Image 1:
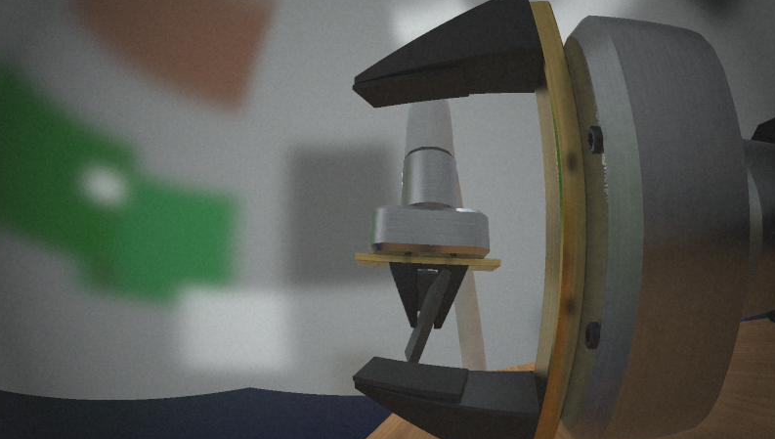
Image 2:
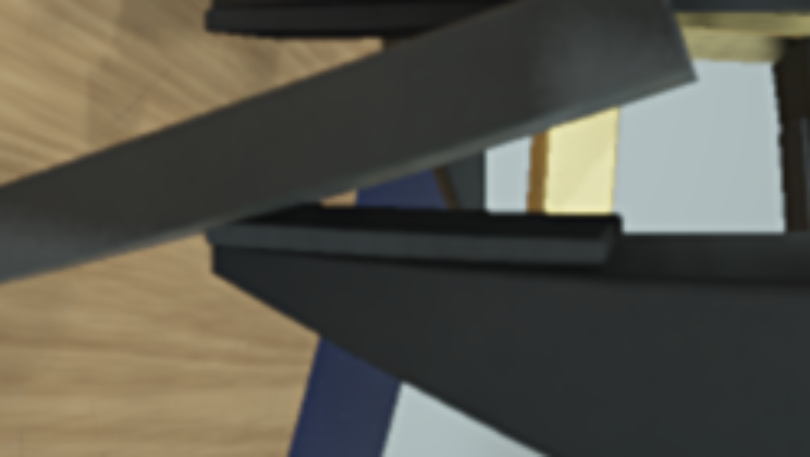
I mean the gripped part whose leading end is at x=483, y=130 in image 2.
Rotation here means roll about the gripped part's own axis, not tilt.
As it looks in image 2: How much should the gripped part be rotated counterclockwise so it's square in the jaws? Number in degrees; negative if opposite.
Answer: -18

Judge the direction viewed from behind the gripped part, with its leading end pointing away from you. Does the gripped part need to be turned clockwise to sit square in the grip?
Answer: yes

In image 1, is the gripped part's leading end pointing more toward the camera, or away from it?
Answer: toward

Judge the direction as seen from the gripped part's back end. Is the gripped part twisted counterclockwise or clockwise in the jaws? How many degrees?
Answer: counterclockwise, 18°

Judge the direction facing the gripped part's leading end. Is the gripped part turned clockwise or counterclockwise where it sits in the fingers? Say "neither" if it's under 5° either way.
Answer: clockwise
